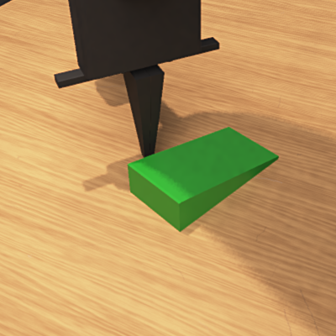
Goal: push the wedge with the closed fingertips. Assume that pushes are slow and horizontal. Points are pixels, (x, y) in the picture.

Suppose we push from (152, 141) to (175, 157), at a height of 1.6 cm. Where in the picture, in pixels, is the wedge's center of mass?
(193, 174)

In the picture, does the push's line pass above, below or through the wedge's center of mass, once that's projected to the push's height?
Through it

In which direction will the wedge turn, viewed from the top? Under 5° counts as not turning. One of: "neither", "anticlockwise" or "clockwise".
neither
